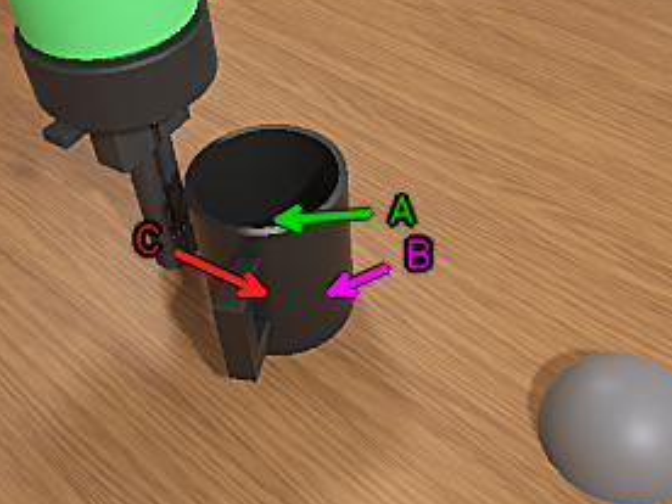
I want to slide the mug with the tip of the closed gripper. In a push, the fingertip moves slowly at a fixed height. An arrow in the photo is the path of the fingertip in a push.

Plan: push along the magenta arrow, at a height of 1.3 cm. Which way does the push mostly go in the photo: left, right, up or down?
left

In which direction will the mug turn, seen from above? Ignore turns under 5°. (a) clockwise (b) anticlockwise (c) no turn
a
